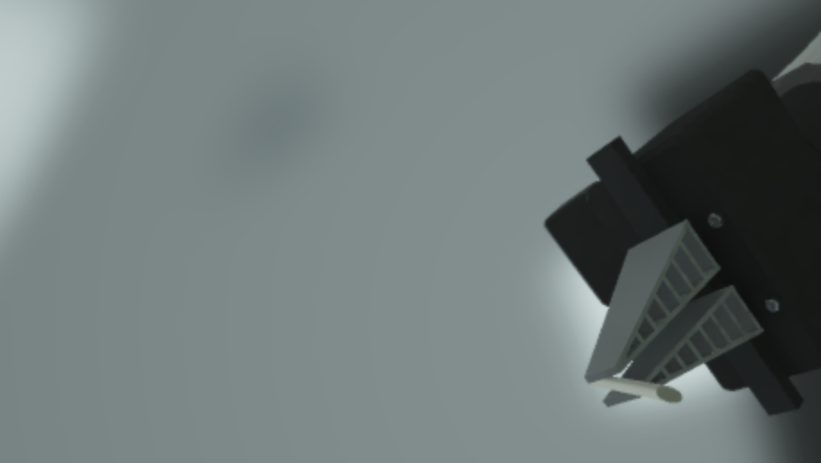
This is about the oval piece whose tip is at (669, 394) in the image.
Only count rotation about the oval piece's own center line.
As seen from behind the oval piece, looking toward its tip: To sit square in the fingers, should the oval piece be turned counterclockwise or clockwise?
Counterclockwise
